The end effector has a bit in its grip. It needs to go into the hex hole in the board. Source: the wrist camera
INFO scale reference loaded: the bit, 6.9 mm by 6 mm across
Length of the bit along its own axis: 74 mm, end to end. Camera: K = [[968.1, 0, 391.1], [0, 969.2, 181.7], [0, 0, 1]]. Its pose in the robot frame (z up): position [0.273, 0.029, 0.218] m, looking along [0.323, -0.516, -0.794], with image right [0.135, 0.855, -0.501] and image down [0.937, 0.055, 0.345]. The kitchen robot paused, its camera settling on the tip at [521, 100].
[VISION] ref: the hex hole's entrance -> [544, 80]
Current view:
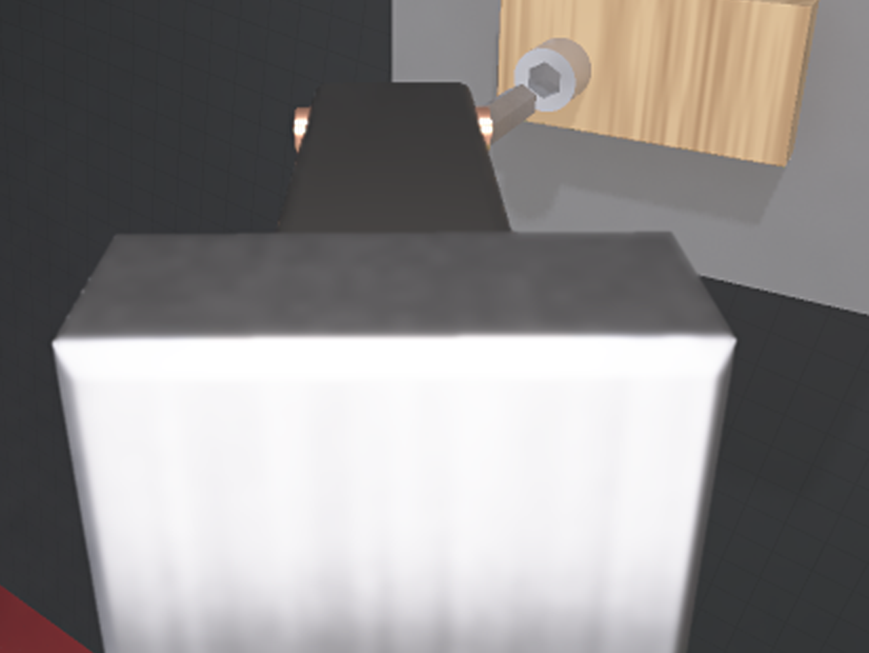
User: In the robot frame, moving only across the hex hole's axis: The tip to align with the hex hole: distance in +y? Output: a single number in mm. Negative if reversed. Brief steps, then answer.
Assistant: Move right ≈ 0.9 mm, along [0.16, 0.99, 0.00]
Move down in the image ≈ -1.8 mm, along [0.99, -0.16, 0.00]
y: 0.9 × 0.99 + -1.8 × -0.16 = 1.2 mm
Final answer: 1.2
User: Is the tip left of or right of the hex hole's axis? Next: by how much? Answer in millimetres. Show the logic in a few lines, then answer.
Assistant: Tip at [521, 100], hex hole at [544, 80]
Gap along the axis ≈ 8.8 mm
Pushed straight in, it lands at [539, 88]
Its miss has a component of 4.5 px left
Scale that way ≈ 4.81 px/mm
Offset = 4.5 / 4.81 = 0.9 mm
Final answer: 0.9 mm left
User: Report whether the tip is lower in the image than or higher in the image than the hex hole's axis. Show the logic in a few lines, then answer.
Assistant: Tip at [521, 100], hex hole at [544, 80]
Gap along the axis ≈ 8.8 mm
Pushed straight in, it lands at [539, 88]
Its miss has a component of 8.7 px down in the image
Scale that way ≈ 4.87 px/mm
Offset = 8.7 / 4.87 = 1.8 mm
Final answer: lower
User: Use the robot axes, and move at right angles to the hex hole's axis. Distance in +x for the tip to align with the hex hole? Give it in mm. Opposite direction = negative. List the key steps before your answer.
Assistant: Move right ≈ 0.9 mm, along [0.16, 0.99, 0.00]
Move down in the image ≈ -1.8 mm, along [0.99, -0.16, 0.00]
x: 0.9 × 0.16 + -1.8 × 0.99 = -1.6 mm
Final answer: -1.6
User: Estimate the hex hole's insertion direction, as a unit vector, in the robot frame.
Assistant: [0.00, 0.00, -1.00]
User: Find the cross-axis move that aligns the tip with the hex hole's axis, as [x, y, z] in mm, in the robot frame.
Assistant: [-1.6, 1.2, 0.0]
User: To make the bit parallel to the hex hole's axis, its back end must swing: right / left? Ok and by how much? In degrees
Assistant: 2° left
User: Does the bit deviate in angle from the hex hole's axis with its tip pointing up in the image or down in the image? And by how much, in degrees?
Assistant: 2° down
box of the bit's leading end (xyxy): [508, 86, 534, 114]
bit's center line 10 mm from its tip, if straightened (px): [500, 116]
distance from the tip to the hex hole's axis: 2.0 mm
